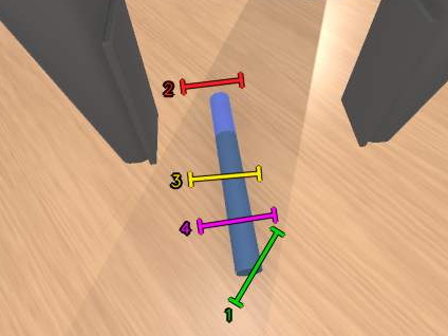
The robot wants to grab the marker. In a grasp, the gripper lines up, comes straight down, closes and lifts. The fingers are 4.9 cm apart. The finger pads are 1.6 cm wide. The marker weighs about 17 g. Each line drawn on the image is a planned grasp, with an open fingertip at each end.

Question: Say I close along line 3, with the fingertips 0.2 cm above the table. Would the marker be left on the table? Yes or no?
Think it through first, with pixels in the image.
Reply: Open fingertips: (190, 179) and (259, 173)
Way in: clear.
The fingers overlap it by 1.4 cm from their tips.
Width at the pads: 1.5 cm
Once gripped, the pads press on it head-on.
Weight: about 17 g
Center of mass: (231, 170), 0.1 cm horizontally from the middle of where it's gripped
The pads can hold that.
Answer: No
